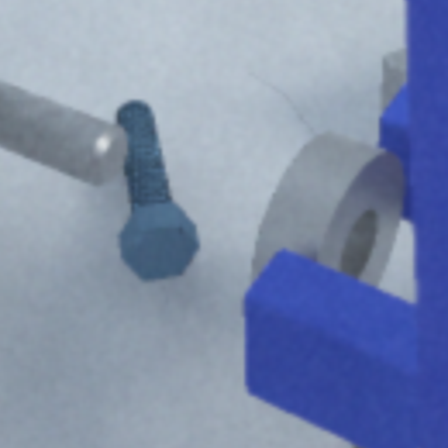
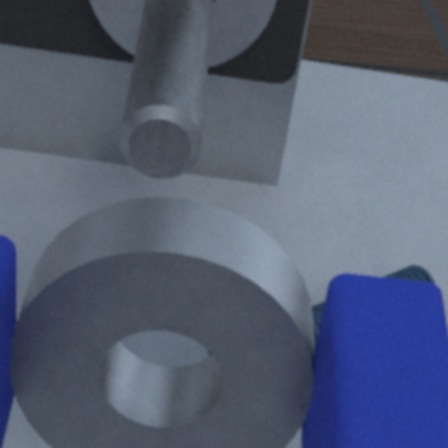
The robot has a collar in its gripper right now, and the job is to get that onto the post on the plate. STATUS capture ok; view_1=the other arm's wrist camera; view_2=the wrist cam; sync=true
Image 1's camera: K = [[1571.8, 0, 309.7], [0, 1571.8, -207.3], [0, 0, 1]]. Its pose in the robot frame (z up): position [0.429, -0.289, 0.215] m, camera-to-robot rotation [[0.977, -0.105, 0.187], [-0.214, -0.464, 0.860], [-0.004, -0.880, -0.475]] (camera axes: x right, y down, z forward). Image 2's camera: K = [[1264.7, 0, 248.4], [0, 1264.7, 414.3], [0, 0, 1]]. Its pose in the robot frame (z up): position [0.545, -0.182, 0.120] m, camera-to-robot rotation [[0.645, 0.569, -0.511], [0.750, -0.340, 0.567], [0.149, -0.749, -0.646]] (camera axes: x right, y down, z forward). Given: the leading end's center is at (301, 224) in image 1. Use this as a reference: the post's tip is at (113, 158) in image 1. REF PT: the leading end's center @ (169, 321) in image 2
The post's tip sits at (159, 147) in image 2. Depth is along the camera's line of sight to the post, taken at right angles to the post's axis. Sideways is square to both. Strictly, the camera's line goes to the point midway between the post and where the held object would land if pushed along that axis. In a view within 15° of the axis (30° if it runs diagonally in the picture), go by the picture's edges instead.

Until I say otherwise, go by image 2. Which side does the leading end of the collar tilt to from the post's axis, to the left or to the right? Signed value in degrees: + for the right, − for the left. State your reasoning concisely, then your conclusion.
Leading end at (169, 321)
10 mm back along its center line: (161, 379)
If it were straight, that would be at (163, 380)
The difference has a component of 2.6 px to the left
At about 10.05 px/mm, that's 2.6 / 10.05 = 0.3 mm
Its rear end leans asin(0.3 / 10) = 2° that way, so its leading end points to the right
Answer: 2
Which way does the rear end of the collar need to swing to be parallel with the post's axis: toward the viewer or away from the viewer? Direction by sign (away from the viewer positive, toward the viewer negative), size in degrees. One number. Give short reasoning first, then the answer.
If it were straight, the collar would be seen about 37° from end-on
It's seen about 36° from end-on
Its rear end leans 37 - 36 = 1° toward the viewer, so its leading end points away from the viewer
Answer: 1
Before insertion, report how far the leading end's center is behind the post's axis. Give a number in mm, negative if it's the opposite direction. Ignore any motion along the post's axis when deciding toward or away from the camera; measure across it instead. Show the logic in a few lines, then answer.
Image 2: leading end at (169, 321), post at (159, 147)
Image 1: leading end at (301, 224), post at (113, 158)
Let g be the gap along the axis, d the offset away from image 2's camera, and s the offset to the right in image 2
s ≈ 3.4 mm
In image 2 it looks 17.6 mm out along the axis: 0.49 g + 0.87 d - 0.02 s = 17.6
In image 1 it looks 30.9 mm out along the axis: 0.88 g + 0.35 d + 0.31 s = 30.9
Solving: g = 33.3 mm, d = 1.6 mm
Answer: 1.6
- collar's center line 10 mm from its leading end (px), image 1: (357, 247)
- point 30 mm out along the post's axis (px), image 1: (273, 222)
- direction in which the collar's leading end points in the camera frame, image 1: [-0.86, -0.23, 0.45]
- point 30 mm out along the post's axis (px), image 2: (141, 285)
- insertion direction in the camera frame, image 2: [0.01, -0.65, 0.76]
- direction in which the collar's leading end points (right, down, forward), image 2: [0.04, -0.64, 0.77]
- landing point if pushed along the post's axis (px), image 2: (185, 164)
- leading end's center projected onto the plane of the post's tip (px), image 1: (126, 155)
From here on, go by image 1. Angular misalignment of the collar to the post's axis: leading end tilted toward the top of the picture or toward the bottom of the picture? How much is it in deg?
up, 1°
